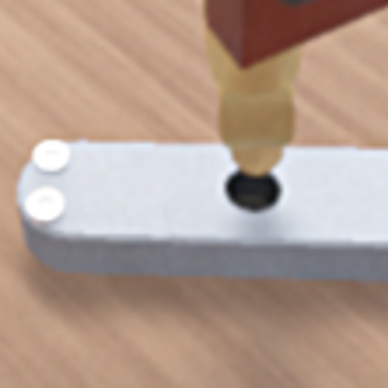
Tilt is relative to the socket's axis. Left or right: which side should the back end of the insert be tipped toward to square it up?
Right
